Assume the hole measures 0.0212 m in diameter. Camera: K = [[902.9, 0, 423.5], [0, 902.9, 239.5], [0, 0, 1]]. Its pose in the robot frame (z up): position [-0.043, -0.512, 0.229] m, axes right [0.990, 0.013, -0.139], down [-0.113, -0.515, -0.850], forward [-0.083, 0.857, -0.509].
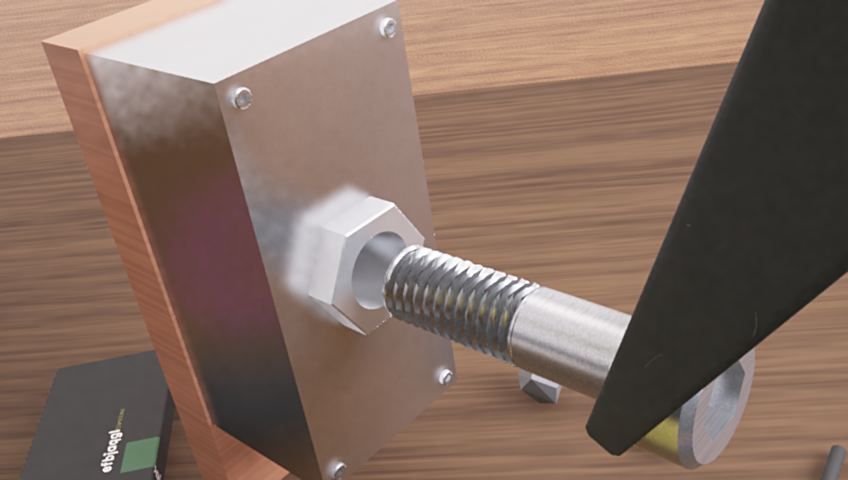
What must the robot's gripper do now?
It's lined up and straight, so guide it straight in.
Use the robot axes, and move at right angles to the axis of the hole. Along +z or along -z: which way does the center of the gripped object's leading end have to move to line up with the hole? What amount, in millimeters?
0.1 mm -z
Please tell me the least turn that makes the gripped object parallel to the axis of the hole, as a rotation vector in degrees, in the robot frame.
[0, 0, 0]
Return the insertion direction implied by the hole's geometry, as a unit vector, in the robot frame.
[-0.76, 0.65, 0.00]
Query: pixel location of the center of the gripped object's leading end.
[407, 281]
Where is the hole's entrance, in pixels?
[380, 270]
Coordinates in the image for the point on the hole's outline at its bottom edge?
[366, 308]
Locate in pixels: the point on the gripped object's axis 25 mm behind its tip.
[484, 310]
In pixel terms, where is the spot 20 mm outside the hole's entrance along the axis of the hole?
[438, 292]
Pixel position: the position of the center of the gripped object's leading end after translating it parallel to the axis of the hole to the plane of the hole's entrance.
[379, 270]
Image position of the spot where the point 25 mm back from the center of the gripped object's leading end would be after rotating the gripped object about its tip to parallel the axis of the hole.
[484, 310]
